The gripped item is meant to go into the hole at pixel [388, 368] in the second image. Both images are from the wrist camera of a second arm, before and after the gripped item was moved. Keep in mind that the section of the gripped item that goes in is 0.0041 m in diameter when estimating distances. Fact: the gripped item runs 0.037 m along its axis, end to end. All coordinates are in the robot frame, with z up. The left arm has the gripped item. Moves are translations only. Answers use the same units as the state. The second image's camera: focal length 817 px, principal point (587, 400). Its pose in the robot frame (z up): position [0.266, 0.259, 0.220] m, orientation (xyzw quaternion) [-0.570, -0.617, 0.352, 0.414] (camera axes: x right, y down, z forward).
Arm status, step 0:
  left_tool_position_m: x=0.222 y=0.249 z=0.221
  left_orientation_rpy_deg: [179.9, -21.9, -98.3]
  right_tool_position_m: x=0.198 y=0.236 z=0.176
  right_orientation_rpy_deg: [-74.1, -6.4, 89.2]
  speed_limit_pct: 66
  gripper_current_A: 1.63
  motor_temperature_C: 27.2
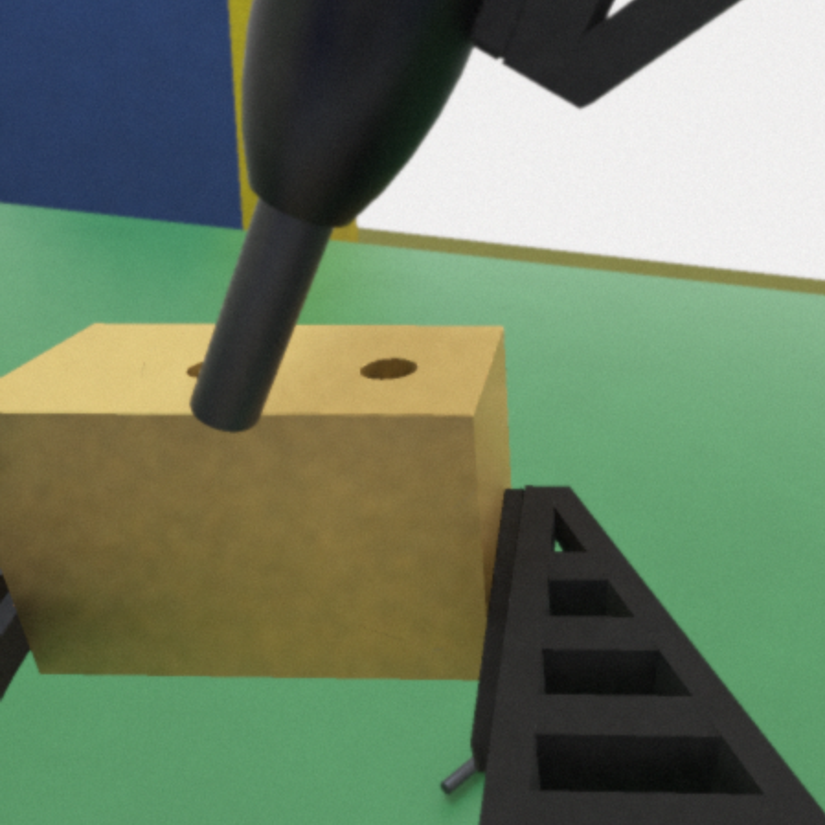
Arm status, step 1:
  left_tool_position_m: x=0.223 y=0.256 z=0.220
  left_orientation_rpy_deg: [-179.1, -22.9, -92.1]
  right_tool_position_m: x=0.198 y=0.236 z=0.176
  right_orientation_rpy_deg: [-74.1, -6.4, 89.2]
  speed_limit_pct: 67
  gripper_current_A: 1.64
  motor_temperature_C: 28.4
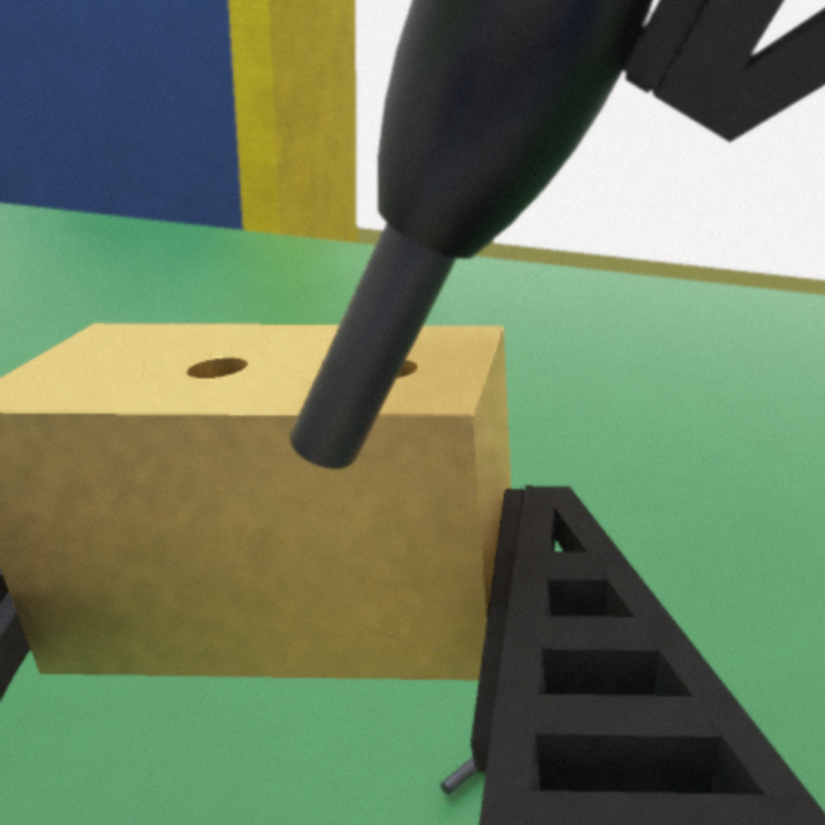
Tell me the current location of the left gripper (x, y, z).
x=0.223 y=0.256 z=0.220
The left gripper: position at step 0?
x=0.222 y=0.249 z=0.221
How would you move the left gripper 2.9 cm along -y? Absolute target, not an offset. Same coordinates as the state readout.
x=0.223 y=0.227 z=0.220
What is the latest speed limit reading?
67%
